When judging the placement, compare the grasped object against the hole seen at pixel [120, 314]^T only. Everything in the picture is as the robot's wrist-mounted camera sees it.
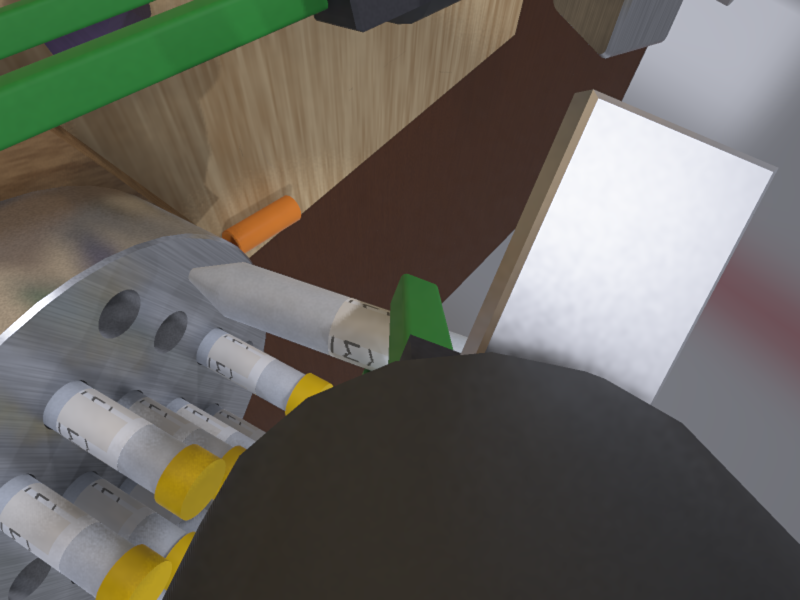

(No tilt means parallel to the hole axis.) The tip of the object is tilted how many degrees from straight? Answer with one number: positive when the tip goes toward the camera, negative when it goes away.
-2.5°
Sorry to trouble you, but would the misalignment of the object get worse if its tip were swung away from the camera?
Yes
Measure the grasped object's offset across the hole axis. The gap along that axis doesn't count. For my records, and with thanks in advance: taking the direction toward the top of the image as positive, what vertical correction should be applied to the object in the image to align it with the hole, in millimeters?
-21.3 mm
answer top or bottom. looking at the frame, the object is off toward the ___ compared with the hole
top
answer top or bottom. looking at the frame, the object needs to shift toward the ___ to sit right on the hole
bottom
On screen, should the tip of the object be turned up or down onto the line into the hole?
up
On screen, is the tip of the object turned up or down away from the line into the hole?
down
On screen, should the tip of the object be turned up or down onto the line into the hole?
up
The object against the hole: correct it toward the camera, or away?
away
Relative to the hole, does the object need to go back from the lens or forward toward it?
Back from the lens, 19.7 mm.
